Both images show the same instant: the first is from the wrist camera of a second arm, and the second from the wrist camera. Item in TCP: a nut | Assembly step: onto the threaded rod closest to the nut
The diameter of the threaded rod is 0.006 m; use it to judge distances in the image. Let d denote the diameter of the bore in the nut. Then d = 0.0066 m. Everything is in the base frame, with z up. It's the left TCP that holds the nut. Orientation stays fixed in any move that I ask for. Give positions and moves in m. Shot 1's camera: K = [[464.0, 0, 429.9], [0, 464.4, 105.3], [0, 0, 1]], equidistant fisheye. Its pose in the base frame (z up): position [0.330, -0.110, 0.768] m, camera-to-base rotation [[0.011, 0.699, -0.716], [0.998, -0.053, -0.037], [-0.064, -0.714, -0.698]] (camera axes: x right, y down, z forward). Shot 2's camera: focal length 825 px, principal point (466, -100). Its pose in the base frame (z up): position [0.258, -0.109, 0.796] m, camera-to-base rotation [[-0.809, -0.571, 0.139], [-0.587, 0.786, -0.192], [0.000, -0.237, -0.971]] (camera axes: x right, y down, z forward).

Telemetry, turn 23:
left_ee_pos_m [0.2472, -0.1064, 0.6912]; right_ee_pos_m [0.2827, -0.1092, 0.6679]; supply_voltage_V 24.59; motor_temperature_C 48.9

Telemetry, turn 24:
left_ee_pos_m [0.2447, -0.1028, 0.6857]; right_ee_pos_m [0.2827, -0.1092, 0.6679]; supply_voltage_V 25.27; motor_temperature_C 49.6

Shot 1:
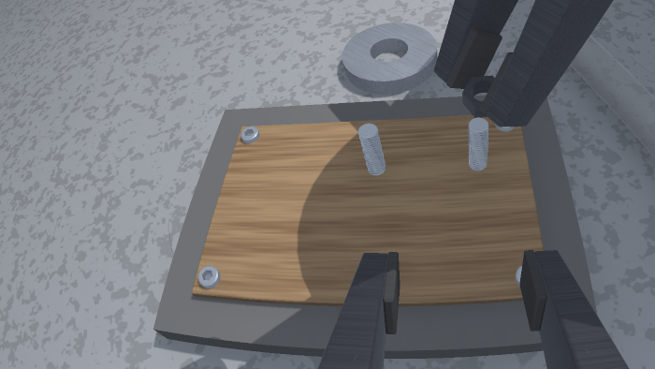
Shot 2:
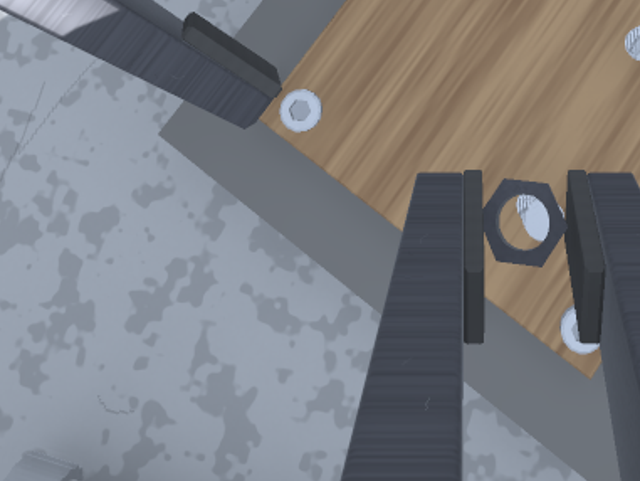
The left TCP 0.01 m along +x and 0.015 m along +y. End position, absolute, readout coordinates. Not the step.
[0.2547, -0.0878, 0.6857]
